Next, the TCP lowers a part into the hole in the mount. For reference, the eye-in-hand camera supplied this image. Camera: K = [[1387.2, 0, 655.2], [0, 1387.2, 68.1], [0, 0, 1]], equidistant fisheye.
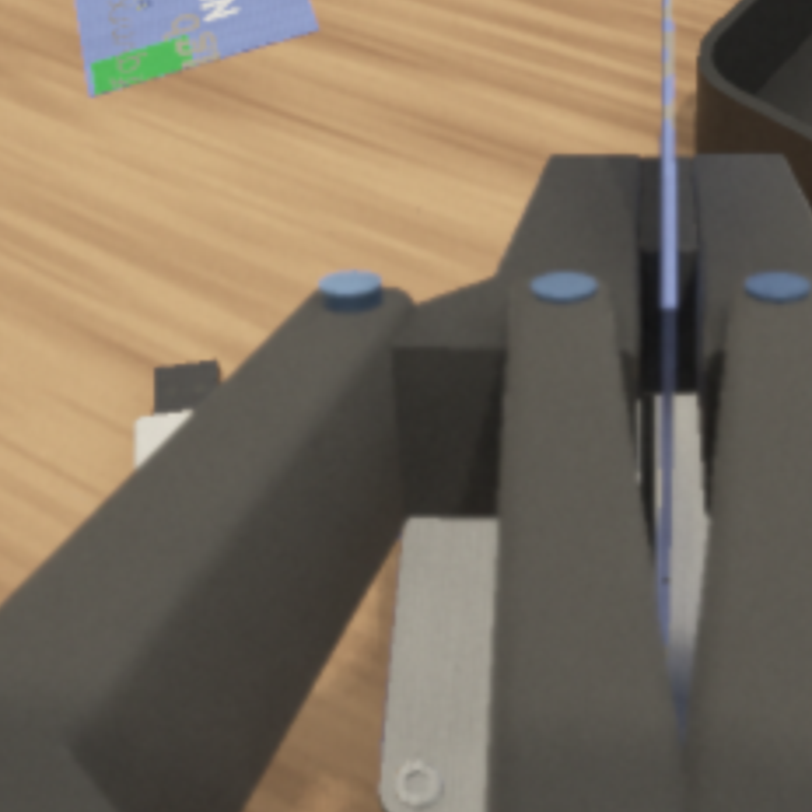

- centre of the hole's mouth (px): (647, 536)
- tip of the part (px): (663, 504)
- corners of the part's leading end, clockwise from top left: (659, 346), (666, 346), (667, 682), (660, 682)
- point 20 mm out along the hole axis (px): (647, 466)
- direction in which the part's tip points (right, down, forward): [0.00, 0.70, 0.71]
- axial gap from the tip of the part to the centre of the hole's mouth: 1.8 mm
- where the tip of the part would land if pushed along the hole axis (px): (663, 510)
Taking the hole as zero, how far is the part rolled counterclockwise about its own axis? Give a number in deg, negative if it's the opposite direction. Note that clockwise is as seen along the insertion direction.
0
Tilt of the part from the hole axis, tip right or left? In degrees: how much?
0°
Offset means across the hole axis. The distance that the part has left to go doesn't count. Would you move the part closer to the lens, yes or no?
Yes
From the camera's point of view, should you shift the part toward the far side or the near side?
The near side
